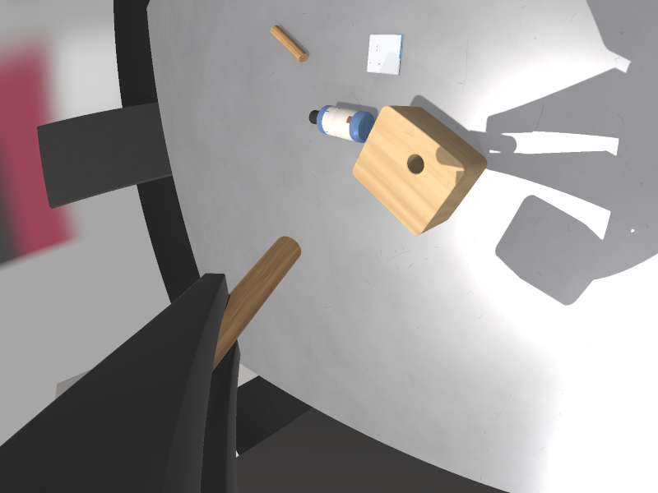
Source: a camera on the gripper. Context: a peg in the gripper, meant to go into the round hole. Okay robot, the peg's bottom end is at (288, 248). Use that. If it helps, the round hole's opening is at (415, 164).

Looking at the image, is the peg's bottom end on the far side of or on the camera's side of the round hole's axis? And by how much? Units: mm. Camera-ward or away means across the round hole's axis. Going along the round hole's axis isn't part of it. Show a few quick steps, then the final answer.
Tip at (288, 248), round hole at (415, 164)
Gap along the axis ≈ 89.3 mm
Pushed straight in, it lands at (437, 192)
Its miss has a component of 13.2 px towards the camera
Scale that way ≈ 1.71 px/mm
Offset = 13.2 / 1.71 = 7.7 mm
=> Camera's side, 7.7 mm
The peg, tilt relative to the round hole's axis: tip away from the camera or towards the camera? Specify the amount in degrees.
Away, 17°
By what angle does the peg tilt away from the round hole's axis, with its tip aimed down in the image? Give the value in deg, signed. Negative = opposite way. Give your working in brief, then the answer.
Tip at (288, 248)
30 mm back along its center line: (231, 317)
If it were straight, that would be at (196, 283)
The difference has a component of 39.1 px down in the image
At about 4.01 px/mm, that's 39.1 / 4.01 = 9.8 mm
Its back end leans asin(9.8 / 30) = 19° that way, so its tip points up in the image
=> -19
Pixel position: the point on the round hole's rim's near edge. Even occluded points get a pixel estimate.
(423, 161)
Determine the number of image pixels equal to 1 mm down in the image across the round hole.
2.0
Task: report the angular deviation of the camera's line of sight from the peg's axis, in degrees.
46°
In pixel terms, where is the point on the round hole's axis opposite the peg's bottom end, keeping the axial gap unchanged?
(260, 200)
